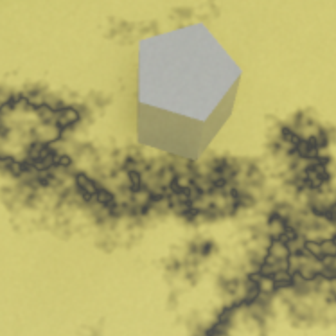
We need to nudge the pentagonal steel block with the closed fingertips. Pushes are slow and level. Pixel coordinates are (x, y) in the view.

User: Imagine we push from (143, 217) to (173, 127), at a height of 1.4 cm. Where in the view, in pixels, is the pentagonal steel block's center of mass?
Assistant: (182, 93)

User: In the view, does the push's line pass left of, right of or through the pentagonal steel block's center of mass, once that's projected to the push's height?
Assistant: Through it

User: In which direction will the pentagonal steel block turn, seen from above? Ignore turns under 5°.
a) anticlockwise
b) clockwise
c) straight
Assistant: c
